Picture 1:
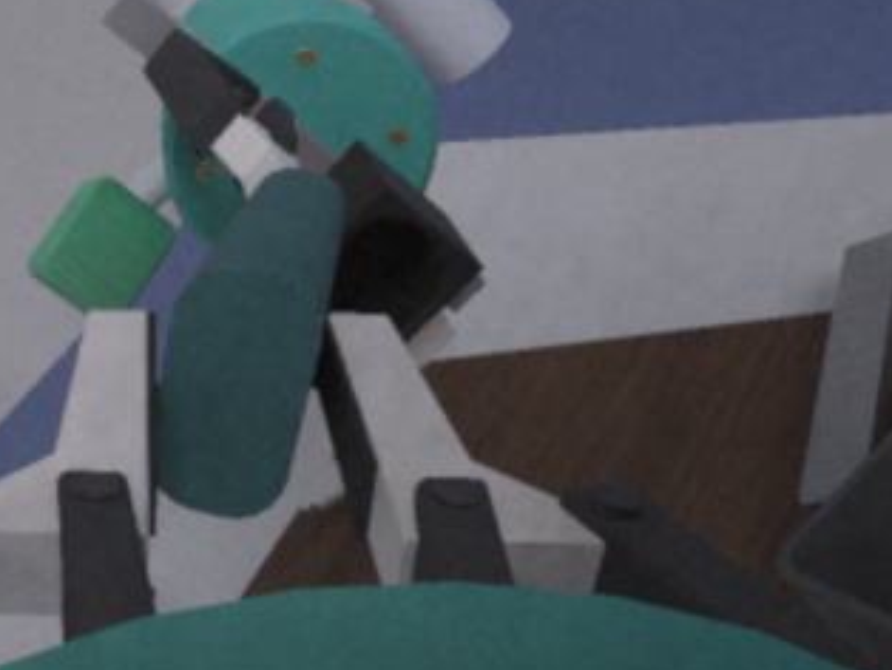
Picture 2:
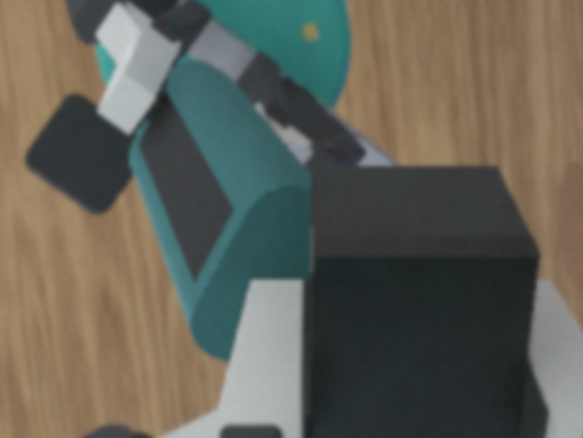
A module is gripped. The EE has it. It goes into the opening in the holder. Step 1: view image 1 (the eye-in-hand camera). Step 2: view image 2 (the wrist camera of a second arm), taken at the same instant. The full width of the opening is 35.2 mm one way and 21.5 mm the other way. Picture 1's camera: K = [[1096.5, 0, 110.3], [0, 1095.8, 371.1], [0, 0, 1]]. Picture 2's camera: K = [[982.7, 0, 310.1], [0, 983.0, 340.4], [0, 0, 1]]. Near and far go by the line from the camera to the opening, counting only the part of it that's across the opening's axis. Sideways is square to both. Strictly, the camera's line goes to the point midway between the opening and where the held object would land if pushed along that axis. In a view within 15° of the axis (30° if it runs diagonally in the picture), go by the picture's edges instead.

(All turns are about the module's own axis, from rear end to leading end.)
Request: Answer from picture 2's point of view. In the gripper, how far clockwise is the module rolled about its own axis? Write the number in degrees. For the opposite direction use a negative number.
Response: -8.8

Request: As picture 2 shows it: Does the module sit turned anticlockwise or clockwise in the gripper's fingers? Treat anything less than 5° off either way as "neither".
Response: anticlockwise

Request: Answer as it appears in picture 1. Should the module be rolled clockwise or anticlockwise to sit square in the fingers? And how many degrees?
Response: 8.8° anticlockwise

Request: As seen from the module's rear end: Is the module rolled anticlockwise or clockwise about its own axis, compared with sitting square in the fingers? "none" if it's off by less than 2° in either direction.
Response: clockwise
